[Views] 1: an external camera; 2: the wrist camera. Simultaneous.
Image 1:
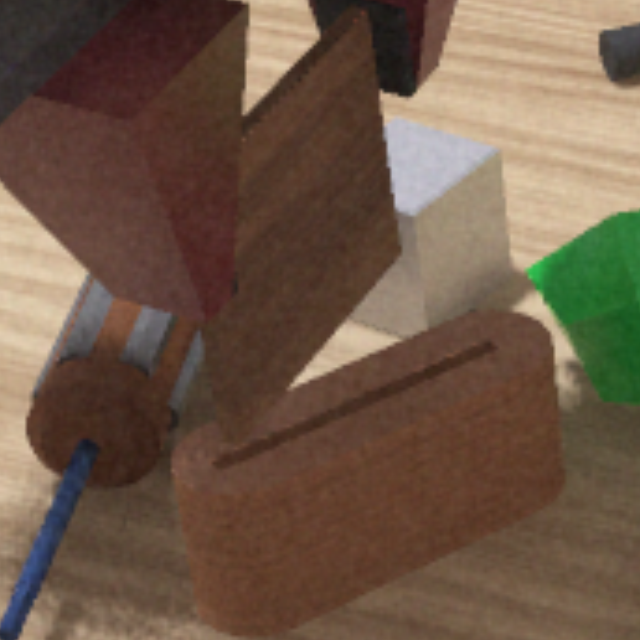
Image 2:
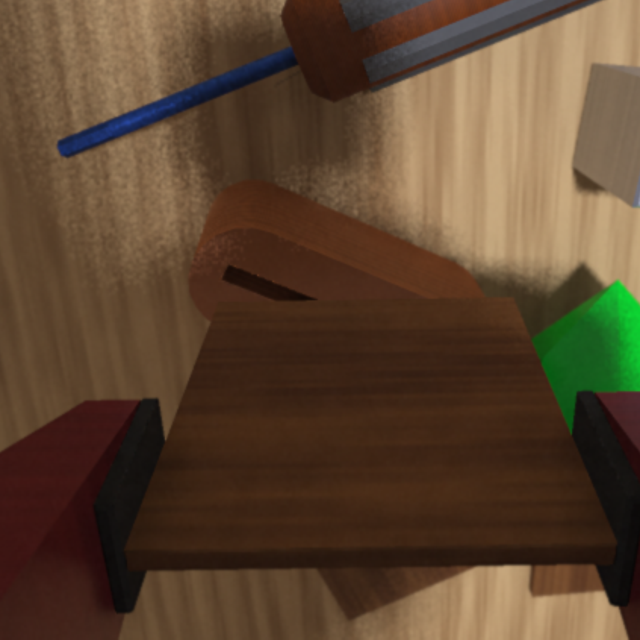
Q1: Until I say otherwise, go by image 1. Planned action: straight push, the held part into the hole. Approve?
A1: No. Tilt the held part's tail end 6° further from the camera, pivoting on its leading end. Roll it 28° clockwise, as seen from its tail end. Shift the held part 4.8 mm to the right and 5.5 mm nearer to the camera. Then guide it straight in.
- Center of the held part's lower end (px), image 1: (315, 345)
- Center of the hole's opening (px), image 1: (357, 402)
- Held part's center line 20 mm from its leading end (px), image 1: (298, 242)
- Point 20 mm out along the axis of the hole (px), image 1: (342, 292)
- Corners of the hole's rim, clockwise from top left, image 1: (209, 460), (485, 339), (496, 348), (219, 470)
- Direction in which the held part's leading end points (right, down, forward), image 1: [-0.05, 0.75, 0.66]
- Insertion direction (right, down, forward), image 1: [-0.03, 0.82, 0.58]
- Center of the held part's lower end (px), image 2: (365, 306)
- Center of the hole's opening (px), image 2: (351, 323)
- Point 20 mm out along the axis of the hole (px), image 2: (363, 391)
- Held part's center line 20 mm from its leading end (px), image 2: (367, 384)
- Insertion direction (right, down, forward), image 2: [-0.10, -0.30, 0.95]
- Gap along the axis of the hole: 7.6 mm
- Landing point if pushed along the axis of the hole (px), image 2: (360, 285)
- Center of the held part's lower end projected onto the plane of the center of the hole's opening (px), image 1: (321, 386)
